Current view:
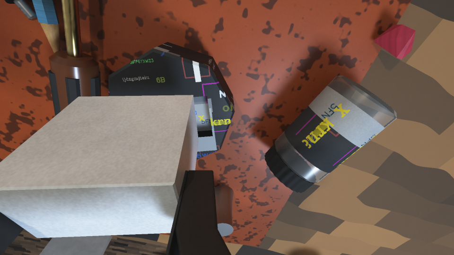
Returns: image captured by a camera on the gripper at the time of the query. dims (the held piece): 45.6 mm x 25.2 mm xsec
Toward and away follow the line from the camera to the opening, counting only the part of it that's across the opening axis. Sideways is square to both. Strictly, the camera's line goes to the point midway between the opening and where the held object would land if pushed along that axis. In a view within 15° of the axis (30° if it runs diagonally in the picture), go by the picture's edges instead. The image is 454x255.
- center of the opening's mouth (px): [171, 120]
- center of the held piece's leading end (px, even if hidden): [144, 120]
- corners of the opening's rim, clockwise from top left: [125, 102], [207, 95], [212, 136], [140, 141]
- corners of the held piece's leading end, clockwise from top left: [80, 97], [192, 95], [197, 139], [104, 141]
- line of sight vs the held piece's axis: 41°
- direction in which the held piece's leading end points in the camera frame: [-0.04, -0.61, 0.79]
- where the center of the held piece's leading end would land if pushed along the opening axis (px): [163, 96]
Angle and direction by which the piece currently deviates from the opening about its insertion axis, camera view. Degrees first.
5° clockwise
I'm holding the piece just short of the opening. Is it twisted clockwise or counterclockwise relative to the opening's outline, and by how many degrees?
Clockwise, 5 degrees.
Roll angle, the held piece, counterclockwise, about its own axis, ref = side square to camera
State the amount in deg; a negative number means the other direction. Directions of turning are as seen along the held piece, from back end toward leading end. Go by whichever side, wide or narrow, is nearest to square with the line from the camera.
34
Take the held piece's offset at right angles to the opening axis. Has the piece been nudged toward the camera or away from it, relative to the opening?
Toward it
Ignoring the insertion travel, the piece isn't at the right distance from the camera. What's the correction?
Move it farther from the camera.
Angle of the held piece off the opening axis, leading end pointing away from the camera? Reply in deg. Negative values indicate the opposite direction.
-6
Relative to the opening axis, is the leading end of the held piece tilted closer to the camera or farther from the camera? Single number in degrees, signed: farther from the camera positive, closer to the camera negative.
-6
